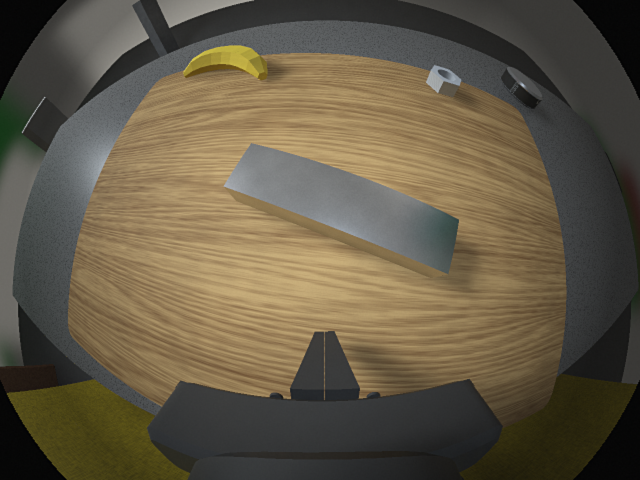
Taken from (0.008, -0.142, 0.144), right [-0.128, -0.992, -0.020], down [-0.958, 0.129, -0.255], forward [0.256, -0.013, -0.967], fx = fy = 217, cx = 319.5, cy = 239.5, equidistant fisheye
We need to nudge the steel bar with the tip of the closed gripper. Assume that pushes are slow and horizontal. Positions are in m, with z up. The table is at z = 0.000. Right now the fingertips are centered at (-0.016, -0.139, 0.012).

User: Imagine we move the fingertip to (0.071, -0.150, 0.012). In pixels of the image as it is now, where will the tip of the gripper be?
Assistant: (324, 197)

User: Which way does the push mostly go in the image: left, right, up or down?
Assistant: up

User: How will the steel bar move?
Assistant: It slides, and turns clockwise by about 15° (seen from above).

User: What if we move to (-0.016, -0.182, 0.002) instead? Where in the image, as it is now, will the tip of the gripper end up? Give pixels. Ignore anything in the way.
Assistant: (390, 322)

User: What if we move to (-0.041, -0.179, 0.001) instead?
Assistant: (388, 358)

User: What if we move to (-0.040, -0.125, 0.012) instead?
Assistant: (306, 374)

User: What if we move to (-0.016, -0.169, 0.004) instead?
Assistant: (372, 326)
